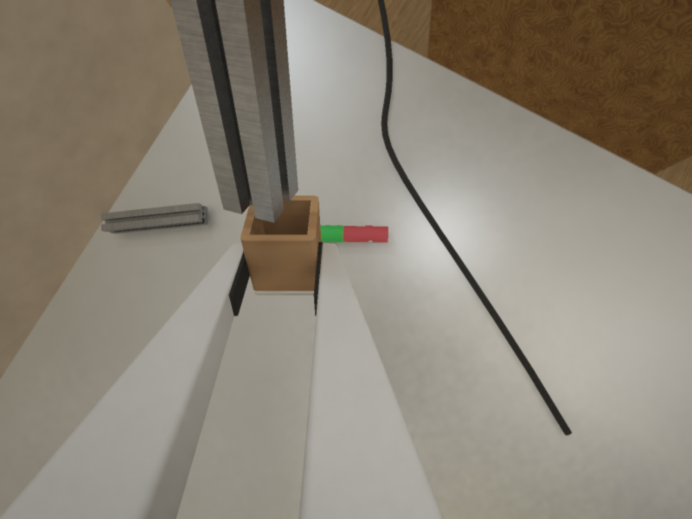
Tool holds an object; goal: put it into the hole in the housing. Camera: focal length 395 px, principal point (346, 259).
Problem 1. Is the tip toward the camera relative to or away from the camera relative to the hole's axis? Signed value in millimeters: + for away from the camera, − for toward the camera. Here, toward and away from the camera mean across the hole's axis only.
-0.4
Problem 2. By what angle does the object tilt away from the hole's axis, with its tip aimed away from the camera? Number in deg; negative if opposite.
+1
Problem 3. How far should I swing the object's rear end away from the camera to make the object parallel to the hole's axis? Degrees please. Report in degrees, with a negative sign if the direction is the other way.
+1
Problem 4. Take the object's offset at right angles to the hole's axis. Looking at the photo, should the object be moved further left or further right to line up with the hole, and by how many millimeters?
Further right, 4.6 mm
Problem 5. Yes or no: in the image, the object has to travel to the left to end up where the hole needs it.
No
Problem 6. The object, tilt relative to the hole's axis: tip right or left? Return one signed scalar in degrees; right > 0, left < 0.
-1
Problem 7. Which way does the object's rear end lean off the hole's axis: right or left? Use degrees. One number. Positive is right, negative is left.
+1
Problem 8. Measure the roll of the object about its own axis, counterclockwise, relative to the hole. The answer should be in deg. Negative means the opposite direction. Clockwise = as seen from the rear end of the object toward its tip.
-19
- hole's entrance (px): (281, 216)
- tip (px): (262, 199)
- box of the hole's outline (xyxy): [249, 200, 310, 235]
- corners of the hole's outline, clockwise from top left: (258, 200), (310, 200), (307, 235), (249, 235)
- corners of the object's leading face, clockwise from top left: (251, 179), (298, 190), (274, 222), (223, 209)
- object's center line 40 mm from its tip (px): (236, 40)
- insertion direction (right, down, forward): [0.00, 0.71, 0.71]
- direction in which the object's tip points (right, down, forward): [-0.02, 0.69, 0.72]
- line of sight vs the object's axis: 53°
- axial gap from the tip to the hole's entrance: 7.2 mm
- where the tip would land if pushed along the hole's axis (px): (265, 219)
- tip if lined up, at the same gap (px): (278, 196)
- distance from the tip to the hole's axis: 4.6 mm
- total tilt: 2°
